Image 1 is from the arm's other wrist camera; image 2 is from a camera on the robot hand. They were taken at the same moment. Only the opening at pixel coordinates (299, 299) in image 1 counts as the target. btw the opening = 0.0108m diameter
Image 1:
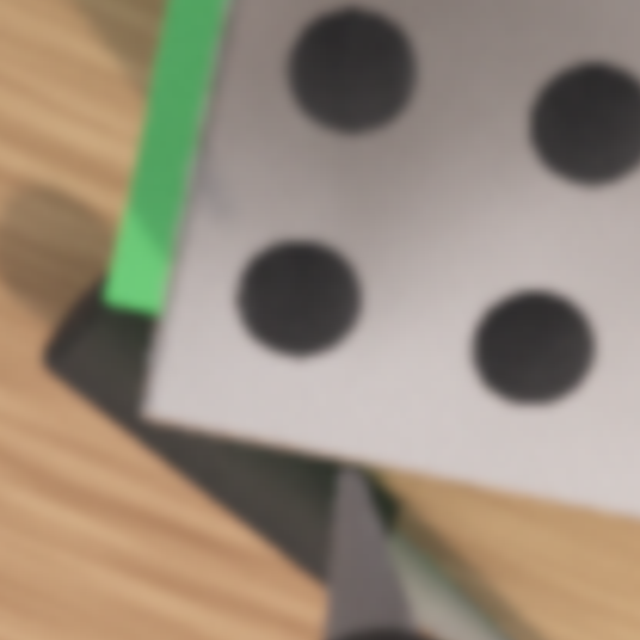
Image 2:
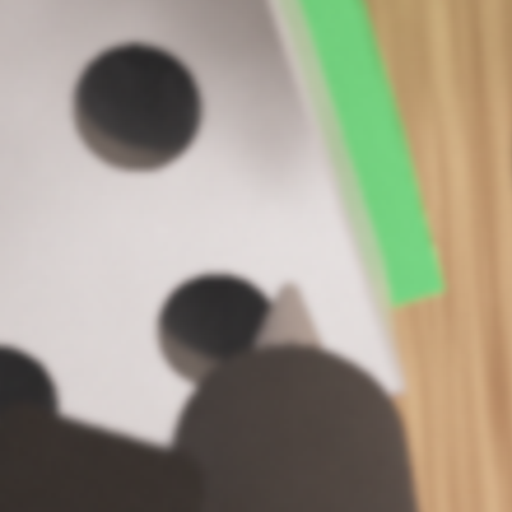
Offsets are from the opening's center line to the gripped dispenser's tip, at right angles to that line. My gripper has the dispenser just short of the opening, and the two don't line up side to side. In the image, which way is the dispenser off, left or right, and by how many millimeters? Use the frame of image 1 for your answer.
Right, 4.5 mm
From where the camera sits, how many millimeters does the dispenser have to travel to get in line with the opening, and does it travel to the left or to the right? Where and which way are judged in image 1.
4.5 mm, to the left
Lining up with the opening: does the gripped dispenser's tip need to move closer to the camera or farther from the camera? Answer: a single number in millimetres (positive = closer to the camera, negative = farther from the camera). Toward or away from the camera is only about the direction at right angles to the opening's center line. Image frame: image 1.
9.5
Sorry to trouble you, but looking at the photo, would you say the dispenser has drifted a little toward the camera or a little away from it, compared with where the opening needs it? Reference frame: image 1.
away
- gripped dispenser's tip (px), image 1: [350, 478]
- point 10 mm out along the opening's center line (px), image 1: [297, 342]
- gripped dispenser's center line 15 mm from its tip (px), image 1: [361, 562]
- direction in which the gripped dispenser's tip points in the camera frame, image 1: [-0.09, -0.38, 0.92]
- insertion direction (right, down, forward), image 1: [-0.04, -0.37, 0.93]
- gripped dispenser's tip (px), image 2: [289, 292]
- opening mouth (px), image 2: [218, 331]
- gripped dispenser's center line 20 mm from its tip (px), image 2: [289, 367]
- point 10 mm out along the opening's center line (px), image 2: [216, 371]
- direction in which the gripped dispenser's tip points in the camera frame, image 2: [-0.01, -0.39, 0.92]
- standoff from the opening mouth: 15.6 mm
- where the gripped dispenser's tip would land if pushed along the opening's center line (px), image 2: [287, 235]
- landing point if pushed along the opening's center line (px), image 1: [350, 403]
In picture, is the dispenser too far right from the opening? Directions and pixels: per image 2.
Yes
